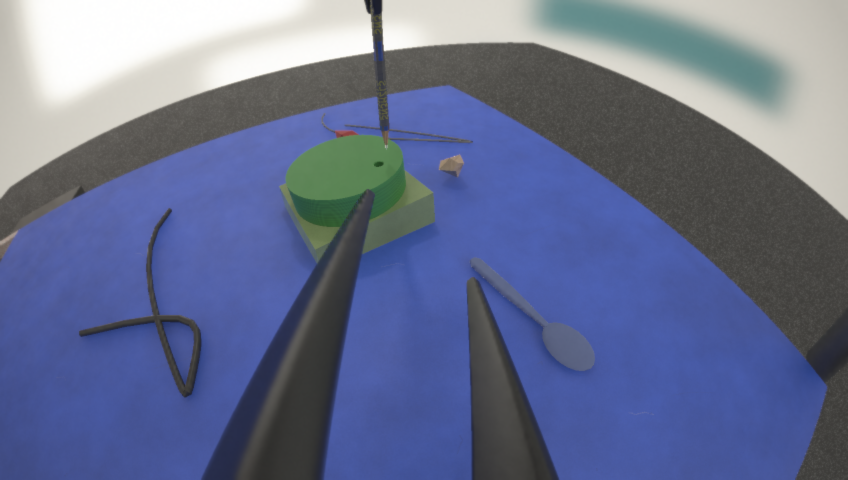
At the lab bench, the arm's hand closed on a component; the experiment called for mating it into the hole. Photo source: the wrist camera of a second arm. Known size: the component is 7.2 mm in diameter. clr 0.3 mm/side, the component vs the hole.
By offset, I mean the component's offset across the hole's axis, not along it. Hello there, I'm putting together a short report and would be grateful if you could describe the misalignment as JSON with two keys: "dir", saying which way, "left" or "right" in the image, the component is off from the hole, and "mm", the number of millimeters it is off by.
{"dir": "right", "mm": 7.8}
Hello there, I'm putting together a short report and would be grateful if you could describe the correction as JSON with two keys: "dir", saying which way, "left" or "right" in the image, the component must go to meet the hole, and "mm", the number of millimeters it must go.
{"dir": "left", "mm": 7.8}
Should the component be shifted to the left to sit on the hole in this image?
Yes
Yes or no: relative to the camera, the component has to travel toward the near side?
Yes
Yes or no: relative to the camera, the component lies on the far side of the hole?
Yes
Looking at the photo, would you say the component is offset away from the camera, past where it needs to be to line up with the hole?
Yes
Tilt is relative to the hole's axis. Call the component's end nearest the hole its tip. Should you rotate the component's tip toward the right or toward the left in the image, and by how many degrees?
Toward the right, 2.9°
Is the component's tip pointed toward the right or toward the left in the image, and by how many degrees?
Toward the left, 2.9°
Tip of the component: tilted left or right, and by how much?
Left by 2.9°
